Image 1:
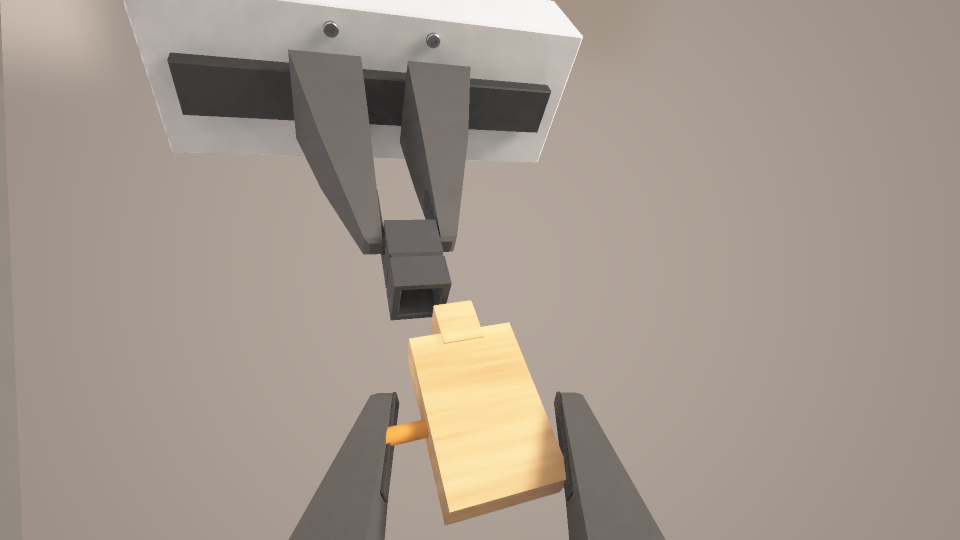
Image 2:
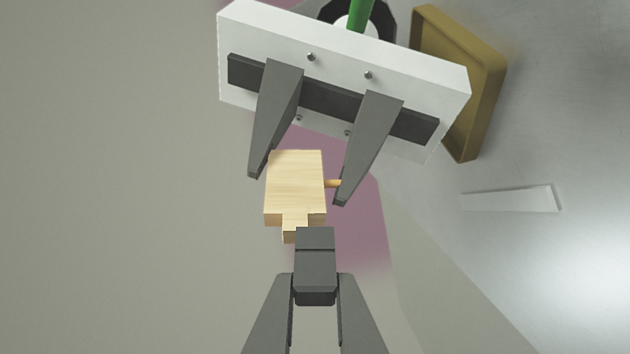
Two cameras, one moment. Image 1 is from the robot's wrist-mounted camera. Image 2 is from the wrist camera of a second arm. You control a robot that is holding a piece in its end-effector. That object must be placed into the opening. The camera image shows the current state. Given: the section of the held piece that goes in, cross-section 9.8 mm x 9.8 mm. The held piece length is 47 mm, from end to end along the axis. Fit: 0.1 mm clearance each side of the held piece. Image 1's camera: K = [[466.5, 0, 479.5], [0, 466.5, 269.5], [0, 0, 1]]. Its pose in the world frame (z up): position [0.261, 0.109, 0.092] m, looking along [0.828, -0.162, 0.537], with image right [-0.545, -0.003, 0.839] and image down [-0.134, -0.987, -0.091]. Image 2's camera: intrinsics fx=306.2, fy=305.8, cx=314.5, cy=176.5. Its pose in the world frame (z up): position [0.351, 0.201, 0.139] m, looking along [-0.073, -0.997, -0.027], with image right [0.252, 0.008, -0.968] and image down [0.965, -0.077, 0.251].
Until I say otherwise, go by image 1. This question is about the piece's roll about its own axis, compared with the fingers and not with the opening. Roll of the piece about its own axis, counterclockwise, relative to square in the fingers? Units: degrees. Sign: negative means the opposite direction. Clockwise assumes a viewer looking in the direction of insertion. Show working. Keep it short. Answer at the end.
Across its leading end, its midline runs from (432, 316) to (467, 311)
Square in the fingers, that would run from (432, 318) to (467, 309)
So it's rolled about 9° clockwise
Final answer: -9
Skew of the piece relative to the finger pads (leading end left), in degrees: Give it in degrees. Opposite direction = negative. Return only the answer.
16
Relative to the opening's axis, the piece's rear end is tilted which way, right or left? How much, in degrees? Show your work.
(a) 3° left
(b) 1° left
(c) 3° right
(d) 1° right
Leading end at (450, 313)
30 mm back along its center line: (484, 422)
If it were straight, that would be at (477, 425)
The difference has a component of 7.1 px right
At about 4.57 px/mm, that's 7.1 / 4.57 = 1.6 mm
Its rear end leans asin(1.6 / 30) = 3° that way, so its leading end points left
Final answer: c
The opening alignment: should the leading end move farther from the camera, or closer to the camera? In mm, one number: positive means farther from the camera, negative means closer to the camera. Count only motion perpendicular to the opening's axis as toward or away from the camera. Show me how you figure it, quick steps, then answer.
Image 1: leading end at (450, 313), opening at (420, 302)
Image 2: leading end at (295, 237), opening at (315, 237)
Let g be the gap along the axis, d the offset away from image 1's camera, and s the offset to the right in image 1
s ≈ 6.7 mm
In image 1 it looks 4.5 mm out along the axis: 0.81 g + 0.58 d - 0.02 s = 4.5
In image 2 it looks 0.0 mm out along the axis: 0.83 g - 0.54 d + 0.15 s = 0.0
Solving: g = 2.1 mm, d = 5.1 mm
Final answer: -5.1
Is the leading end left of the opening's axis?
No
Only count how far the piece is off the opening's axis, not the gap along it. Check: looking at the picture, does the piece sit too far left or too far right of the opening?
Too far right
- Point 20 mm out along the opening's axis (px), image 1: (434, 373)
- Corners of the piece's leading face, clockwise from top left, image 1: (434, 305), (470, 300), (465, 321), (431, 327)
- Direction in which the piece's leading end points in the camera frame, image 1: [-0.29, -0.74, 0.61]
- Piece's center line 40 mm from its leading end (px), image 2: (294, 166)
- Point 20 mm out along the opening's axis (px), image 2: (315, 197)
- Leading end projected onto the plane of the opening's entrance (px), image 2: (294, 241)
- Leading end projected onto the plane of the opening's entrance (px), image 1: (448, 307)
